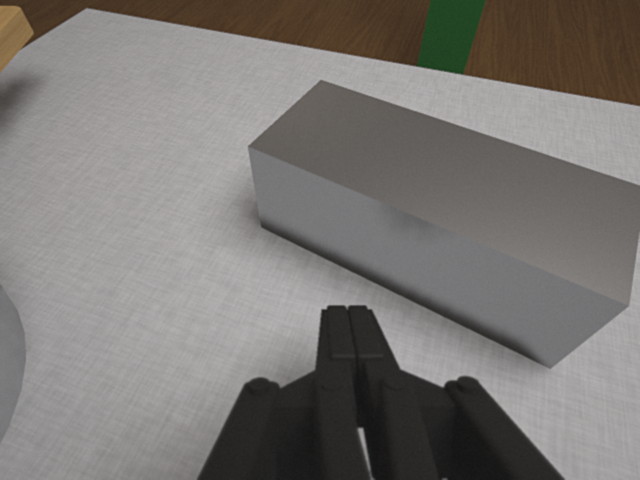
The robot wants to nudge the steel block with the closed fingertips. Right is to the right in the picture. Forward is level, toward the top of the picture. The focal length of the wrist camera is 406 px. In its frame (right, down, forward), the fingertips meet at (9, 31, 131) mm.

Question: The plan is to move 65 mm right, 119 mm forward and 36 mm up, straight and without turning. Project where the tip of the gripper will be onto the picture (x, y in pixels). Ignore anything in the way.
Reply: (489, 45)

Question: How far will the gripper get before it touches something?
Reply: About 37 mm

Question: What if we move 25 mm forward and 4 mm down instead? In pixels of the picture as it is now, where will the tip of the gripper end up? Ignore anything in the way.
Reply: (343, 277)

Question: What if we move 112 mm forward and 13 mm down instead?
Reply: (336, 143)
